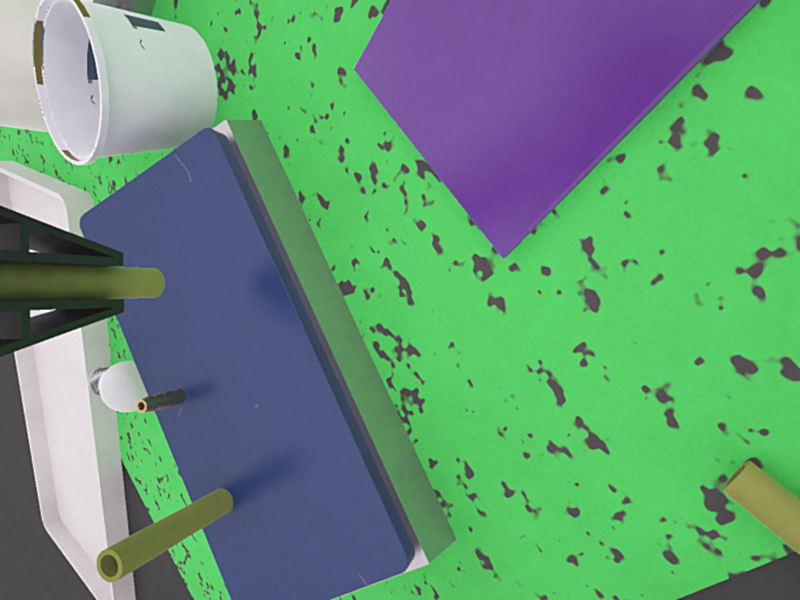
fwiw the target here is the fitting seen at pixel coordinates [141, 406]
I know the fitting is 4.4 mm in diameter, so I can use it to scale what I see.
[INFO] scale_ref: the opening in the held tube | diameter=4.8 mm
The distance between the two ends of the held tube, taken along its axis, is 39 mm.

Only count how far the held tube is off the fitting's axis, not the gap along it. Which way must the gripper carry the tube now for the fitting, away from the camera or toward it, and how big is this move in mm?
Away from the camera, 16 mm.
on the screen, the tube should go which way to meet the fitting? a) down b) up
a
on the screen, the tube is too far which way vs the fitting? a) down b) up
b
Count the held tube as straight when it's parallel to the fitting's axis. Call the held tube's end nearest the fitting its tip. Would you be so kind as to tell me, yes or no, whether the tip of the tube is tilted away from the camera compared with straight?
No
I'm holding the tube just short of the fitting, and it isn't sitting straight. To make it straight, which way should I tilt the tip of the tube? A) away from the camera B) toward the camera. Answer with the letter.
A
